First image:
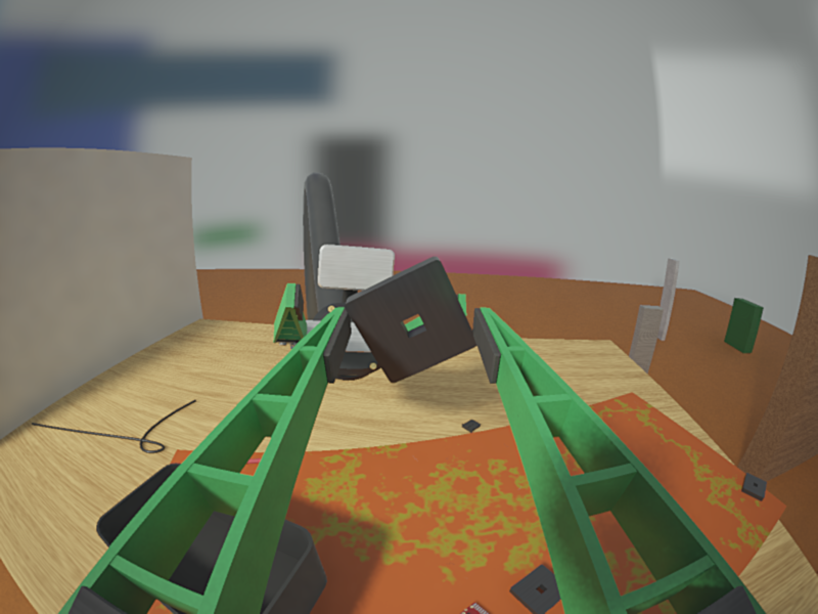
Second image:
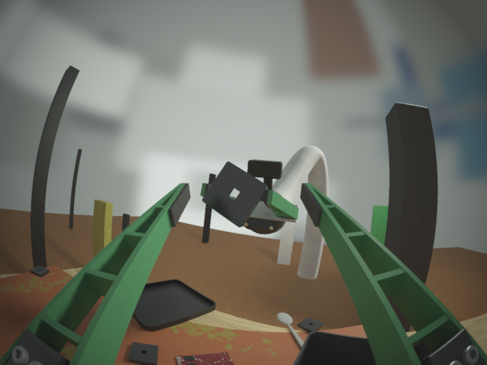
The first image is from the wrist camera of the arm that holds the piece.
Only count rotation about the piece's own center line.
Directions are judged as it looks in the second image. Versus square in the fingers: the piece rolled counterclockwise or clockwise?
clockwise
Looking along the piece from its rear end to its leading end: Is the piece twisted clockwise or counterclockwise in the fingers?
counterclockwise
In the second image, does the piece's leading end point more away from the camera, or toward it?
toward
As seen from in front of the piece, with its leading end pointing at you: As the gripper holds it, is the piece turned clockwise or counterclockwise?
clockwise
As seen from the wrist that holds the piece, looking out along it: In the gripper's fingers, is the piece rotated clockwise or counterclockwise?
counterclockwise
